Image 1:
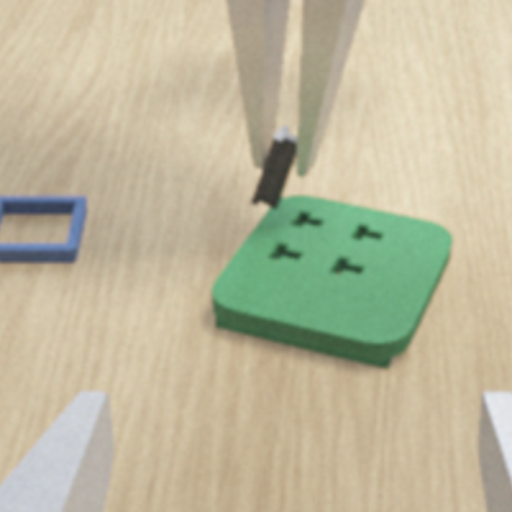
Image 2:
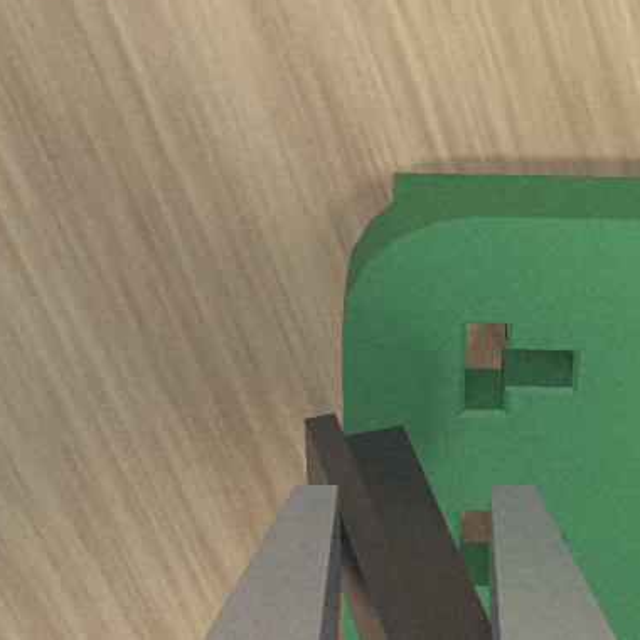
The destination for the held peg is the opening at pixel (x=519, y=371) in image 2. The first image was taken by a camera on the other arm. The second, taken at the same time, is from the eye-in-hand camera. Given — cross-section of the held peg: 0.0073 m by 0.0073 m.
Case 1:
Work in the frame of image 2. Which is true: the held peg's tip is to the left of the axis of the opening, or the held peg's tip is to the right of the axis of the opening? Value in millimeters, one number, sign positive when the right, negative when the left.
-12.0
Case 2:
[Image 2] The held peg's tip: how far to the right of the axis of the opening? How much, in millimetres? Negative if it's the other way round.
-12.0
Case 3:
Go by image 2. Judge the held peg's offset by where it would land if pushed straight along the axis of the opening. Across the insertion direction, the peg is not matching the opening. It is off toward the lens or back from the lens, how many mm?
Back from the lens, 3.1 mm.
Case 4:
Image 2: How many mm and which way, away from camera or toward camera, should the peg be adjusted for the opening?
3.1 mm toward the camera.
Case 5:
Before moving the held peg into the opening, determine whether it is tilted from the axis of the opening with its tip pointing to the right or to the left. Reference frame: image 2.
Left
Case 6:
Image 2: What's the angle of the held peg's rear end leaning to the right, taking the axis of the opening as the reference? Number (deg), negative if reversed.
17
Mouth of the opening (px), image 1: (308, 220)
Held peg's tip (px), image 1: (266, 202)
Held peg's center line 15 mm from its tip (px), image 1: (280, 161)
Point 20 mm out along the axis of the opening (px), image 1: (310, 159)
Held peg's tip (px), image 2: (354, 448)
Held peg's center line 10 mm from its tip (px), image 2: (391, 540)
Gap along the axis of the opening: 5.2 mm
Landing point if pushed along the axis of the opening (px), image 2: (357, 404)
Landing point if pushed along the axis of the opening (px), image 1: (265, 217)
